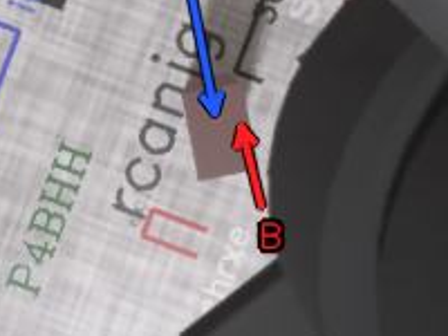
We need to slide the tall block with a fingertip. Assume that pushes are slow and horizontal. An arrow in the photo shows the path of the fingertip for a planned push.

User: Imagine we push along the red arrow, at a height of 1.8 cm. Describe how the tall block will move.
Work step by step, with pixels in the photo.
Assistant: The push goes from [261, 206] to [241, 127].
In the photo, it goes mostly up.
The center of mass is at [215, 116]. Projected to the push's height, it's at [213, 109].
The push's line passes right of the center of mass.
Pushing up, right of the center of mass, turns it counterclockwise.
Answer: It slides, and turns counterclockwise by about 10° (seen from above).
